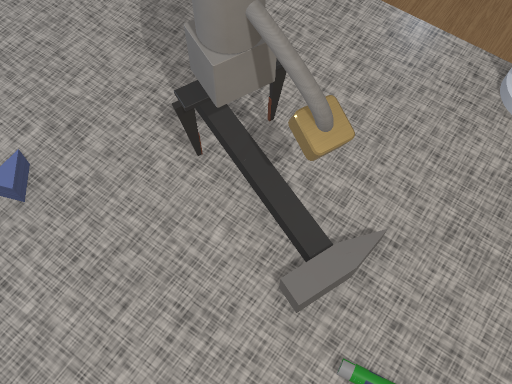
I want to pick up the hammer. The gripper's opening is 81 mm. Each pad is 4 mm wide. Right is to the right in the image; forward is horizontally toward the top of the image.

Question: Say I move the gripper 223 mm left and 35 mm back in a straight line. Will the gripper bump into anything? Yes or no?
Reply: Yes
